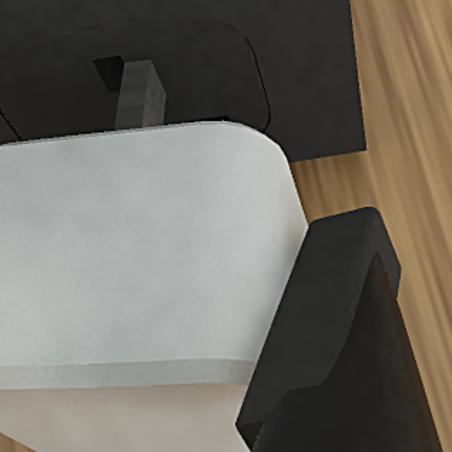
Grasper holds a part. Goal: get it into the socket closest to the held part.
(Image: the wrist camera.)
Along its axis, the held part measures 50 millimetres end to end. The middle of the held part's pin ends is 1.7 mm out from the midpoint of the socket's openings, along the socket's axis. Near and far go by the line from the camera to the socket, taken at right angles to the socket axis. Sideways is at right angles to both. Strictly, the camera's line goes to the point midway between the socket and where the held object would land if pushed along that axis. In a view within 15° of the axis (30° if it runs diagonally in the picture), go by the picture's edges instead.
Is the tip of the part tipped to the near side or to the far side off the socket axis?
Far side

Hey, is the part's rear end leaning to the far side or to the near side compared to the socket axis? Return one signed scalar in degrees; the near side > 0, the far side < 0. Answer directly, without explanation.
1.8

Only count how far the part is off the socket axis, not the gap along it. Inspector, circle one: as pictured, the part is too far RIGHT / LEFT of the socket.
Right

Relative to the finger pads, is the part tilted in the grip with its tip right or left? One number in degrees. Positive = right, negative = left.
0.6

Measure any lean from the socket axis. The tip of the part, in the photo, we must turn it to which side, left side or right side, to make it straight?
left

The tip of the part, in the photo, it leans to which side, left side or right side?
right

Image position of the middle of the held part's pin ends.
(160, 107)

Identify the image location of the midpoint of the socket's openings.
(129, 103)

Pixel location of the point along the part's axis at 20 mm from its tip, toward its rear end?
(149, 222)

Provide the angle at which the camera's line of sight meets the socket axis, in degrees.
54.7 deg

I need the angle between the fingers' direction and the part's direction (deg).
34.3 deg

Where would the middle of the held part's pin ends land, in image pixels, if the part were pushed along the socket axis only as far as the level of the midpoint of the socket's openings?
(160, 98)

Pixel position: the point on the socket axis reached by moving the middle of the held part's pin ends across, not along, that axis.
(129, 112)
